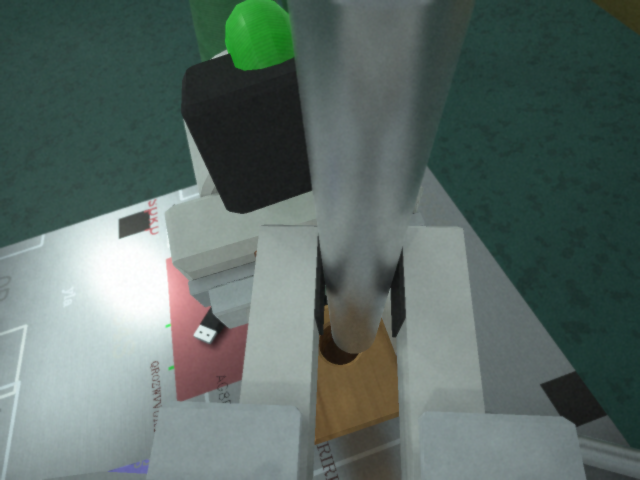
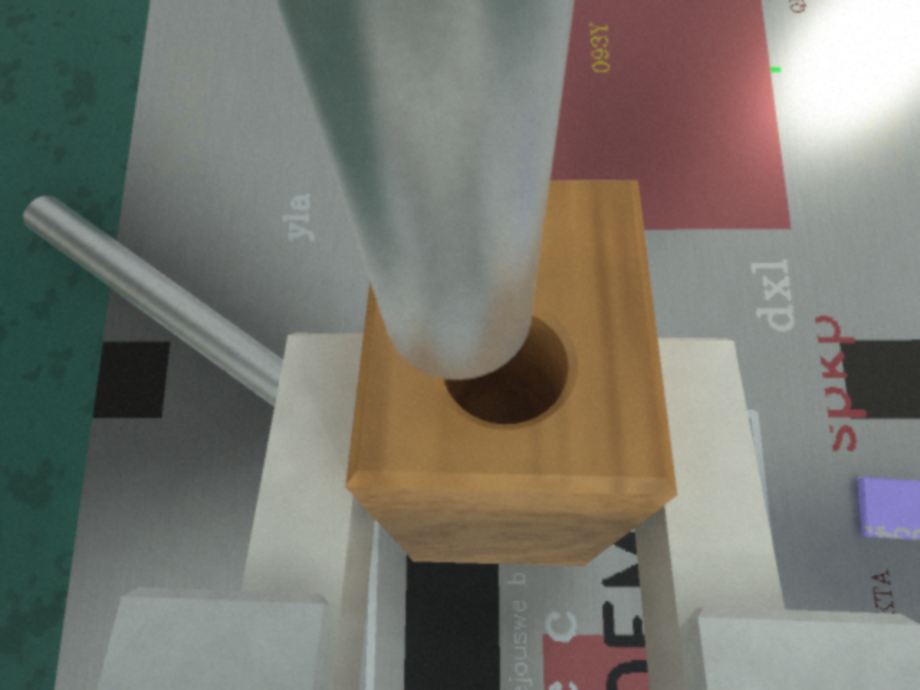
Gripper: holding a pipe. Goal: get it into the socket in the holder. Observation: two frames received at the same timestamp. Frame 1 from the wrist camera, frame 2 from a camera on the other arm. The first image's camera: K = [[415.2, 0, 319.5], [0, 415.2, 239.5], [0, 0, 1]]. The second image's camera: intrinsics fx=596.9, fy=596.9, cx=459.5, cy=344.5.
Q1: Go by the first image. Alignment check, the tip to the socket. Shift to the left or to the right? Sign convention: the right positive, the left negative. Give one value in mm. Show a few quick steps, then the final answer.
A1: Tip at (353, 331), socket at (339, 342)
Gap along the axis ≈ 10.6 mm
Pushed straight in, it lands at (353, 338)
Its miss has a component of 13.5 px to the right
Scale that way ≈ 3.05 px/mm
Offset = 13.5 / 3.05 = 4.4 mm
Final answer: -4.4
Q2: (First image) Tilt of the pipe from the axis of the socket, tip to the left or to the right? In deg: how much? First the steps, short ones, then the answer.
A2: Tip at (353, 331)
50 mm back along its center line: (358, 272)
If it were straight, that would be at (358, 274)
The difference has a component of 0.3 px to the right
At about 5.1 px/mm, that's 0.3 / 5.1 = 0.1 mm
Its tail end leans asin(0.1 / 50) = 0° that way
Final answer: 0°
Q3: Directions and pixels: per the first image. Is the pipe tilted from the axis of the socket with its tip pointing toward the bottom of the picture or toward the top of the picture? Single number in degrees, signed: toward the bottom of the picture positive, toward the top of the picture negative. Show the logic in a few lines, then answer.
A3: Tip at (353, 331)
50 mm back along its center line: (358, 272)
If it were straight, that would be at (358, 274)
The difference has a component of 1.9 px toward the top of the picture
At about 4.78 px/mm, that's 1.9 / 4.78 = 0.4 mm
Its tail end leans asin(0.4 / 50) = 0° that way
Final answer: 0
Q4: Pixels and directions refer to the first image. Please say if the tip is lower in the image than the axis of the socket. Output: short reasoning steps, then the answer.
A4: Tip at (353, 331), socket at (339, 342)
Gap along the axis ≈ 10.6 mm
Pushed straight in, it lands at (353, 338)
Its miss has a component of 4.2 px toward the top of the picture
Scale that way ≈ 3.07 px/mm
Offset = 4.2 / 3.07 = 1.4 mm
Final answer: no
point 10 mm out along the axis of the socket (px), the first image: (339, 336)
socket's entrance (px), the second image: (504, 360)
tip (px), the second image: (458, 312)
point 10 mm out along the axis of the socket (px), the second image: (507, 315)
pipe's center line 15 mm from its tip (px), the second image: (448, 208)
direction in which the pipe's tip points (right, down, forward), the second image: [0.04, 0.44, 0.90]
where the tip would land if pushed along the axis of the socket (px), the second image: (462, 360)
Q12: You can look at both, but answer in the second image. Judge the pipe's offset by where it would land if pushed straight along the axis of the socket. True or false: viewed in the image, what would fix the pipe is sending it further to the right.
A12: True
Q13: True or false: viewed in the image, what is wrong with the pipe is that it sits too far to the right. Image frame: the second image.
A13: False
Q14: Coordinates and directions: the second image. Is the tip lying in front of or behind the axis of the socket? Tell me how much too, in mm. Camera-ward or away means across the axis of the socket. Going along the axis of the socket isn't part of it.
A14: behind, 0.1 mm
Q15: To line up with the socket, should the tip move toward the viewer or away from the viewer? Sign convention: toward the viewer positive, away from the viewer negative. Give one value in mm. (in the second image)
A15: 0.1
